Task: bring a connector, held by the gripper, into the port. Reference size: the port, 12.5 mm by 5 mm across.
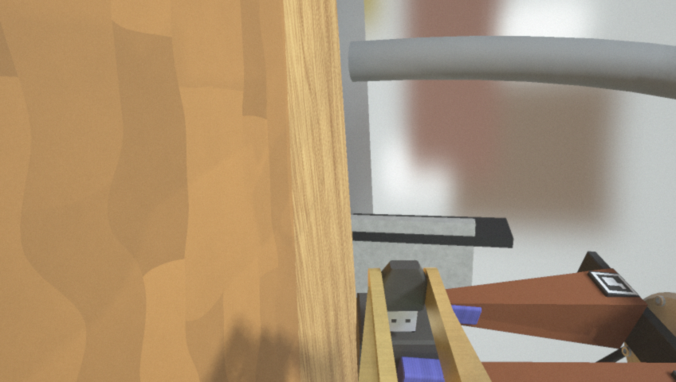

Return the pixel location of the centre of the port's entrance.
[399, 327]
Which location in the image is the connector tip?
[399, 327]
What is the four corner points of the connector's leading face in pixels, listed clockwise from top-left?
[383, 322], [413, 322], [415, 331], [384, 331]
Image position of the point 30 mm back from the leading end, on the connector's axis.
[404, 266]
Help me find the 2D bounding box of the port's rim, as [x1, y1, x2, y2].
[383, 322, 415, 332]
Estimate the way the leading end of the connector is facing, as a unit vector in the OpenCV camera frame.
[0.01, 0.88, 0.48]
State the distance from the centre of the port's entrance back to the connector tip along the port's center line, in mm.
6.1 mm
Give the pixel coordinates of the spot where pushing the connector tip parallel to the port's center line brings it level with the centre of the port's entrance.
[398, 338]
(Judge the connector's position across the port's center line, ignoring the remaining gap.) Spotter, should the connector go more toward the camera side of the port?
No
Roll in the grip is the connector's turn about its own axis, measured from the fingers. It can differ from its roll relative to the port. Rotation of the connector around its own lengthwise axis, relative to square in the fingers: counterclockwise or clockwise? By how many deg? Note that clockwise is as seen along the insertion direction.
0°
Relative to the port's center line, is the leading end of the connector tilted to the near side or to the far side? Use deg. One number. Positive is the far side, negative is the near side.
0
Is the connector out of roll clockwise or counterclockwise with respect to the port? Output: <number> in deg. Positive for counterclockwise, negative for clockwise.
0
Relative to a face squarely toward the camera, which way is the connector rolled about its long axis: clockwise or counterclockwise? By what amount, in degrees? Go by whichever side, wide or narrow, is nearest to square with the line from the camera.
counterclockwise, 11°
